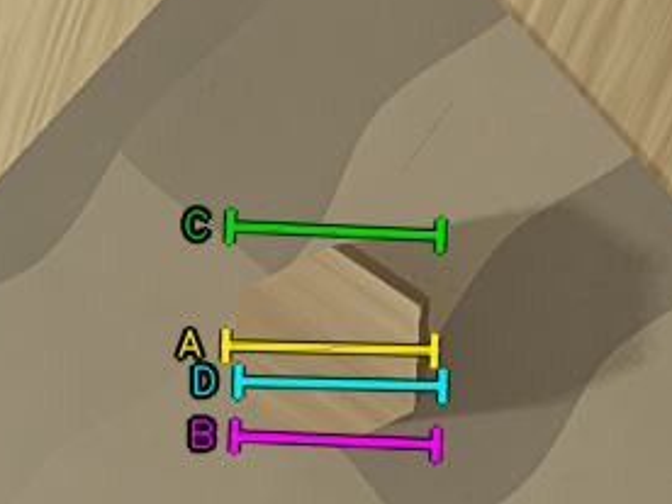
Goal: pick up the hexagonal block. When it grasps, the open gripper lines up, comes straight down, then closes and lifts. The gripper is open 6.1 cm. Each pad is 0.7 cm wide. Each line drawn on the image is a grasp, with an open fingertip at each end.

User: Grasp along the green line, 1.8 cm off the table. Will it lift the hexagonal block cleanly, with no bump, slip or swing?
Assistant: No.
